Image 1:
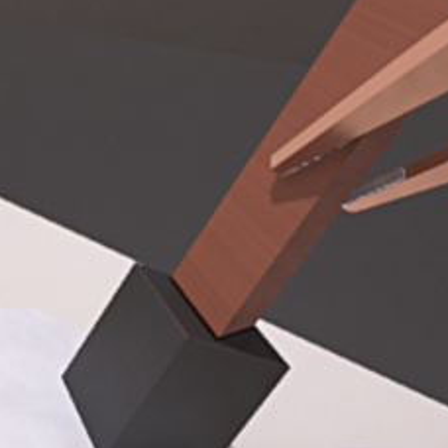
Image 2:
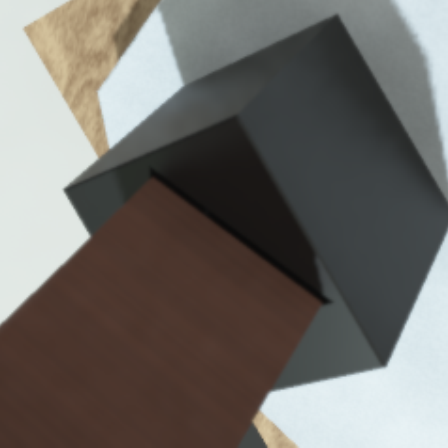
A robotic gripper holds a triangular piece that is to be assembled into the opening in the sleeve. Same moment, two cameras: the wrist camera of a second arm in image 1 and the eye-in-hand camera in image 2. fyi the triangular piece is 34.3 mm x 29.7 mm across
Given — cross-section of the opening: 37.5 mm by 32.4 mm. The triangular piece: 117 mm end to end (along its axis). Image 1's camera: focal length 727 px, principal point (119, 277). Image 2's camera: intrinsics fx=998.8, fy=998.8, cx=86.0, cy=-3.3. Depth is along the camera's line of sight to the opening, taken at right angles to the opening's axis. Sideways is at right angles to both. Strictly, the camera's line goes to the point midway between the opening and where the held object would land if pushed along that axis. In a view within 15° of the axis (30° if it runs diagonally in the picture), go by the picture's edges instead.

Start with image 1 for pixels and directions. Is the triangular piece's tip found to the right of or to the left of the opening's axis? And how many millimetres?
0.4 mm right
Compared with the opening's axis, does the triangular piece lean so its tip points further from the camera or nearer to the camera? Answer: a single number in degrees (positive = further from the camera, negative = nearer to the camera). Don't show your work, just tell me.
0
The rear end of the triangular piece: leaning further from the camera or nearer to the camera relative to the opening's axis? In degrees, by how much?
0°
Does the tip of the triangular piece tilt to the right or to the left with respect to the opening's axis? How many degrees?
0°
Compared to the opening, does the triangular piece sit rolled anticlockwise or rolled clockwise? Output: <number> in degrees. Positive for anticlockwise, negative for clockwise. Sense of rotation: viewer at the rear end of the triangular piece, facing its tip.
0
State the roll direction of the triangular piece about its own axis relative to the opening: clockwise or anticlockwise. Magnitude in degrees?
0°
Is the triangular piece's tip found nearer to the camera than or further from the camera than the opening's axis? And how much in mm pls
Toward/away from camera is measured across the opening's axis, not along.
0.2 mm nearer
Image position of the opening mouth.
(212, 313)
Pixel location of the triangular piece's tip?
(213, 314)
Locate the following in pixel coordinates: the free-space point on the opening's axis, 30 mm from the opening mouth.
(263, 241)
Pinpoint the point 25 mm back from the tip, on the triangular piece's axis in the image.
(256, 254)
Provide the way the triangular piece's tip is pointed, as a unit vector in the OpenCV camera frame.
[-0.51, 0.79, 0.34]
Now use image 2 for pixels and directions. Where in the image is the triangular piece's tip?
(213, 272)
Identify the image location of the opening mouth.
(212, 273)
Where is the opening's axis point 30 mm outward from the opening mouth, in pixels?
(129, 378)
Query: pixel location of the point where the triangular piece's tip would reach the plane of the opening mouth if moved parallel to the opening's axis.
(213, 272)
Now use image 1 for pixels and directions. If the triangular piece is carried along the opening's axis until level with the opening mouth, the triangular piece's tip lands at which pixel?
(213, 314)
